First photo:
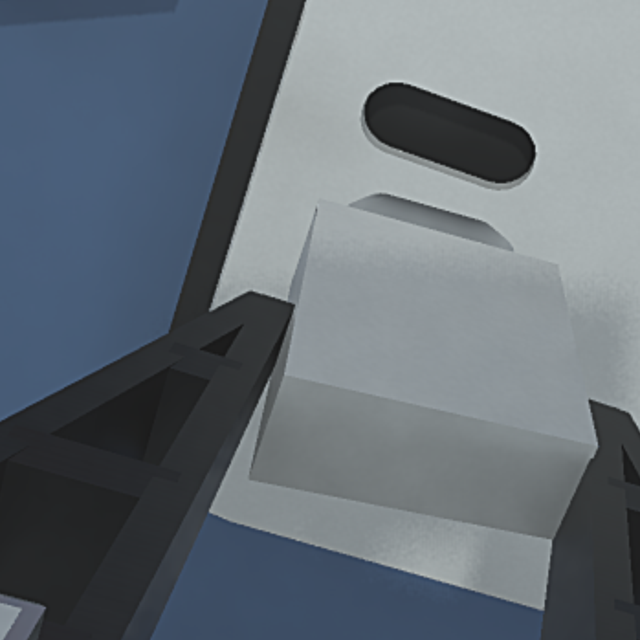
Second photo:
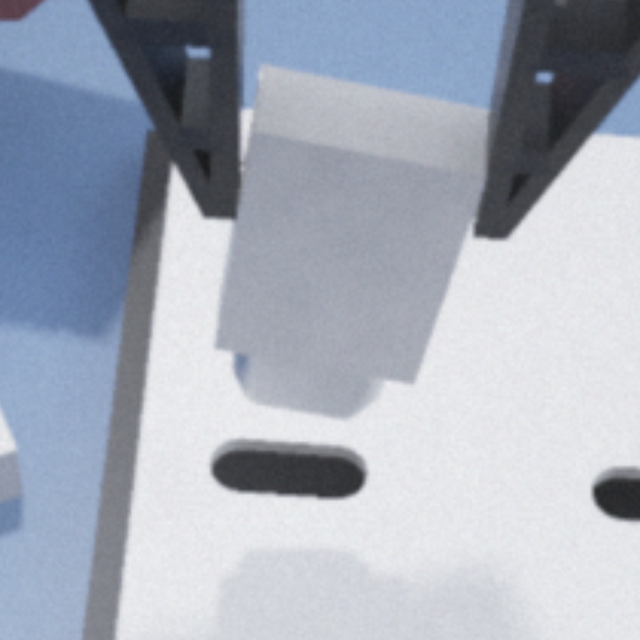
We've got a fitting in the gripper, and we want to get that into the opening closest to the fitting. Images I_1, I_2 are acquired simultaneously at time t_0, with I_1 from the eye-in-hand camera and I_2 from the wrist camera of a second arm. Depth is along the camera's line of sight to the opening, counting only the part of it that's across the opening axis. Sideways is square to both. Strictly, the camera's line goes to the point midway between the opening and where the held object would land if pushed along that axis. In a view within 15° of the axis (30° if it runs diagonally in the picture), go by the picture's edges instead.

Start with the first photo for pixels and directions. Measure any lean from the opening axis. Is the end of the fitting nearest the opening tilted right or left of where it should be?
left
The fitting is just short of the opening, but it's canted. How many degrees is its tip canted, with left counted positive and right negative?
+8°
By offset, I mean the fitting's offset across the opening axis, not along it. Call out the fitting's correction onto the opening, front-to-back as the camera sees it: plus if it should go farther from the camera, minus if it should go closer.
-4.3 mm
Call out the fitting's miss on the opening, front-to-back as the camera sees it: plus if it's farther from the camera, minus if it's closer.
+4.3 mm
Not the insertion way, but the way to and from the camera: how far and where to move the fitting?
4.3 mm closer to the camera
